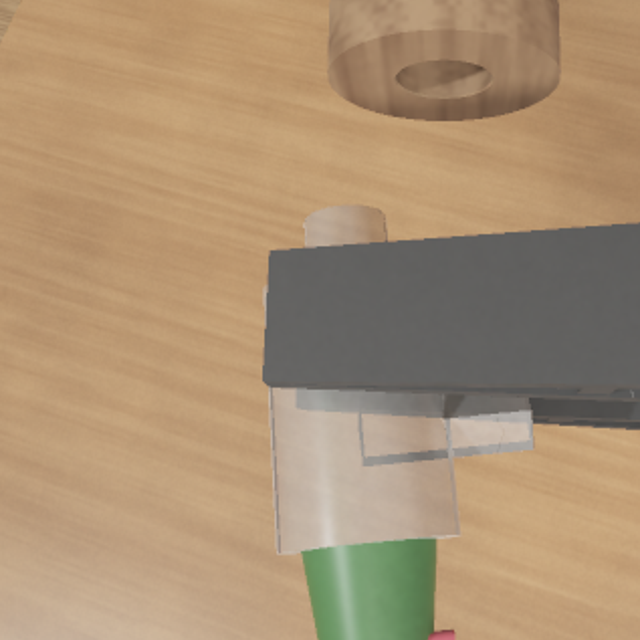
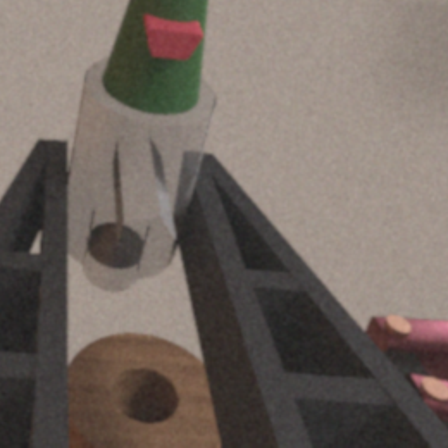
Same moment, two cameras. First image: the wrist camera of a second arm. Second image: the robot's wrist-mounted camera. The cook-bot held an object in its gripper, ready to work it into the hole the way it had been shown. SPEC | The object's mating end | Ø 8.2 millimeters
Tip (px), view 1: (344, 217)
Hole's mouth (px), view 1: (444, 80)
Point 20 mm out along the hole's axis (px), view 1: (444, 278)
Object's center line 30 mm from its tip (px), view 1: (368, 525)
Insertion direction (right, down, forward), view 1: [0.00, -0.97, 0.26]
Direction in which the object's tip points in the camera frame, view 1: [-0.10, -0.95, 0.30]
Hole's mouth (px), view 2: (144, 393)
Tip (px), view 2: (109, 271)
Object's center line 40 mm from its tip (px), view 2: (162, 29)
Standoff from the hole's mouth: 12.5 mm
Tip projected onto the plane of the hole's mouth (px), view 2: (100, 337)
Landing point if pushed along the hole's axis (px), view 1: (347, 102)
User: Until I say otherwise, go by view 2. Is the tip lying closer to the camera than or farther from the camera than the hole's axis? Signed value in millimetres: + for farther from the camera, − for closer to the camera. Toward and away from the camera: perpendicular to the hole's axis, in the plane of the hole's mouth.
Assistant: 8.7
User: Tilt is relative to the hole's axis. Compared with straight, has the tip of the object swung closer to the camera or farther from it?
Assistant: farther
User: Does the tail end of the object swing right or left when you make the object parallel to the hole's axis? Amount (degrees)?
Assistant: Left, 4°
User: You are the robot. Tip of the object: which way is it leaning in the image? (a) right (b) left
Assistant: b
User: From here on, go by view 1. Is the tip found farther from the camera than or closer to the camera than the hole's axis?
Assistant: Farther
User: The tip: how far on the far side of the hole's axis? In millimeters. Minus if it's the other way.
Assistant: 6.3
